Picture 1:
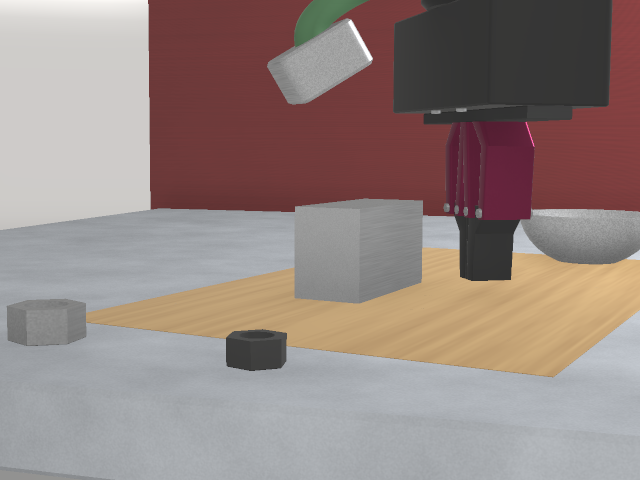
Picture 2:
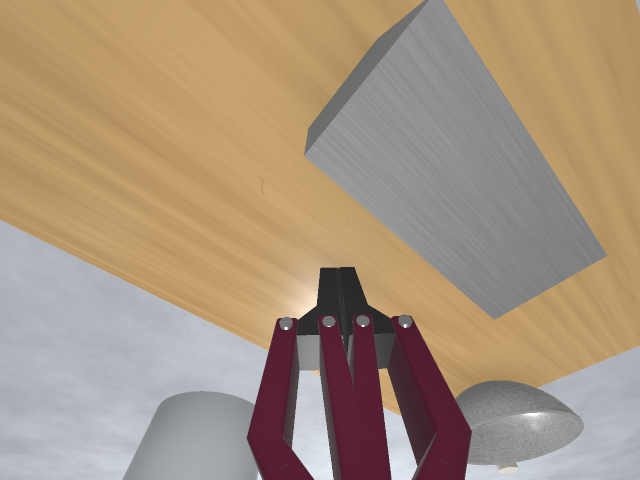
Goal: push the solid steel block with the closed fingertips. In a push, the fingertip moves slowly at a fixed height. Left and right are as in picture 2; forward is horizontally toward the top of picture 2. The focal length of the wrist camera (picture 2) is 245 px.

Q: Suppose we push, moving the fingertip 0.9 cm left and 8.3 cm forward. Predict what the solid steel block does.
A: It slides, and turns clockwise by about 30° (seen from above).

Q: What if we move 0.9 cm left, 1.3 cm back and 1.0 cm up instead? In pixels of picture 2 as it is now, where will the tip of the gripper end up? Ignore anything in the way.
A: (318, 317)
